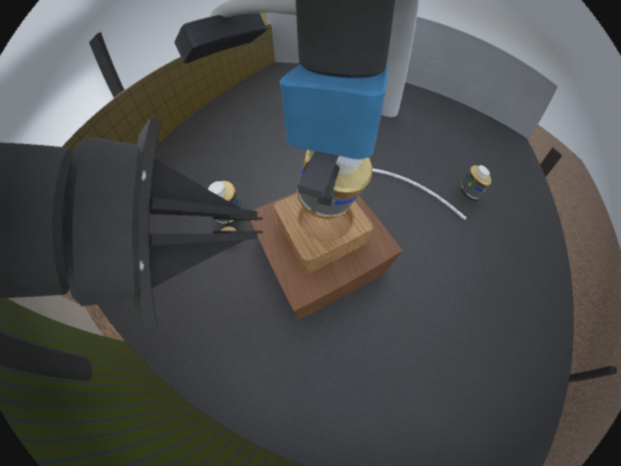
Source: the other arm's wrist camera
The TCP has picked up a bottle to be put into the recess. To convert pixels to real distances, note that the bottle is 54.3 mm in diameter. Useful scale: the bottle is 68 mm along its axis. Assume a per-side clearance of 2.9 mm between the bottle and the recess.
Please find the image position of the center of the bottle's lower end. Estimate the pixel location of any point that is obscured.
(324, 194)

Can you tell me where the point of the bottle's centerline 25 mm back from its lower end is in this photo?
(330, 181)

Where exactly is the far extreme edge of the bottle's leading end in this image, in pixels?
(326, 173)

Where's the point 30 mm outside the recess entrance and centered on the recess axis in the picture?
(326, 198)

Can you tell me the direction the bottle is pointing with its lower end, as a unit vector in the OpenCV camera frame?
[-0.18, 0.32, 0.93]

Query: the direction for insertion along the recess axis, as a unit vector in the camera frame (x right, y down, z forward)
[0.03, 0.51, 0.86]

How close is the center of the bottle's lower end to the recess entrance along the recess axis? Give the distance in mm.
35 mm

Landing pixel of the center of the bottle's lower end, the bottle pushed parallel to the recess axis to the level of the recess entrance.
(323, 215)

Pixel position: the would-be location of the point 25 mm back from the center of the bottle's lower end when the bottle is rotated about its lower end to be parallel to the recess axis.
(324, 176)

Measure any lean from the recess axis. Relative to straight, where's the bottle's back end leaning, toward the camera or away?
It's leaning toward the camera.

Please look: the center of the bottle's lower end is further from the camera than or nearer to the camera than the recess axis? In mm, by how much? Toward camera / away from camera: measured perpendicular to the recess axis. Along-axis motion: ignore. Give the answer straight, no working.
0 mm

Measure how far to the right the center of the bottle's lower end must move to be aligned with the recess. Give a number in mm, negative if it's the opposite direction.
+3

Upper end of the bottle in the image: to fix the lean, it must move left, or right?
left

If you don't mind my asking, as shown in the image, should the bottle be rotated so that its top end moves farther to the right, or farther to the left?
Its top end should move 13° farther to the left.
